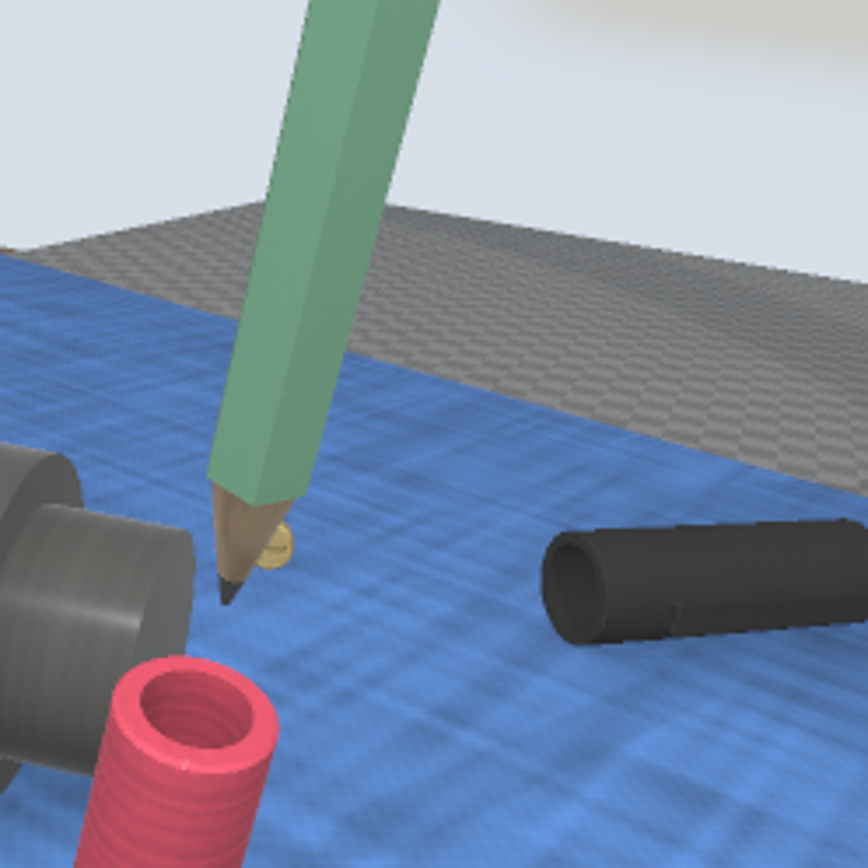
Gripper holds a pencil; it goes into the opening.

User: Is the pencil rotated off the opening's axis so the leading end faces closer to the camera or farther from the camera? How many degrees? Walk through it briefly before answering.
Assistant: If it were straight, the pencil would be seen about 56° from end-on
It's seen about 44° from end-on
Its tail end leans 56 - 44 = 12° closer to the camera, so its leading end points farther from the camera
Answer: farther, 12°
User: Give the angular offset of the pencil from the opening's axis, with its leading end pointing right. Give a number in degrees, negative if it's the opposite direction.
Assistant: 0
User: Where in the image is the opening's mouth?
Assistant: (197, 708)
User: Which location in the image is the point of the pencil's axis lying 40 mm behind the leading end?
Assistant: (341, 130)
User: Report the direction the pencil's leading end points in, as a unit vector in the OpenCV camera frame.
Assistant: [-0.19, 0.83, 0.52]
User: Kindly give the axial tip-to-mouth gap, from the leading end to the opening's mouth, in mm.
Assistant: 9.6 mm
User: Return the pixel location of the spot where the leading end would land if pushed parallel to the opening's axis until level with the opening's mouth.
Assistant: (198, 707)
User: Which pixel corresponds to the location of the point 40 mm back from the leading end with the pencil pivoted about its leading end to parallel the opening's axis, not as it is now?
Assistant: (357, 86)
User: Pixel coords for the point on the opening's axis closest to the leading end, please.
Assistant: (224, 602)
